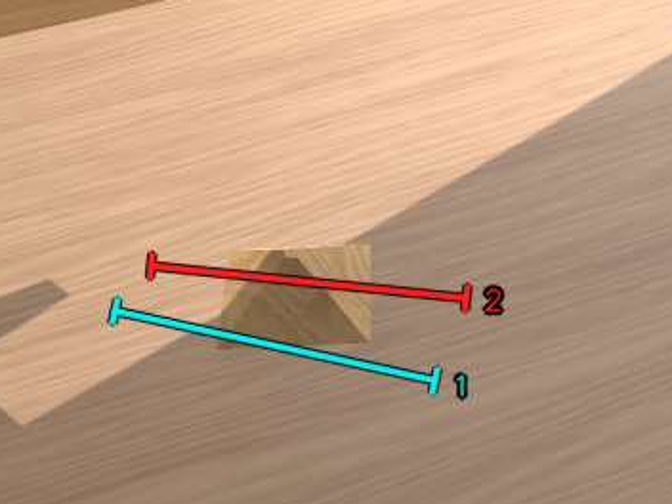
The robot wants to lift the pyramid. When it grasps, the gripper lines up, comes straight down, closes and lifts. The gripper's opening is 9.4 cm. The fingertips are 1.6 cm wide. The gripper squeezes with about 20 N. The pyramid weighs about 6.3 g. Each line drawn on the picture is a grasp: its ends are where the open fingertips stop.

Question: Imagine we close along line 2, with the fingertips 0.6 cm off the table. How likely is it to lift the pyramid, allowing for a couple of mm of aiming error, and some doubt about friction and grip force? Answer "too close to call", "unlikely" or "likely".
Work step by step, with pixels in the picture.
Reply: Open fingertips: (151, 265) and (466, 298)
Way in: clear.
The fingers overlap it by 1.0 cm from their tips.
They meet a corner or a slope.
That's too steep for friction to hold.
Answer: unlikely
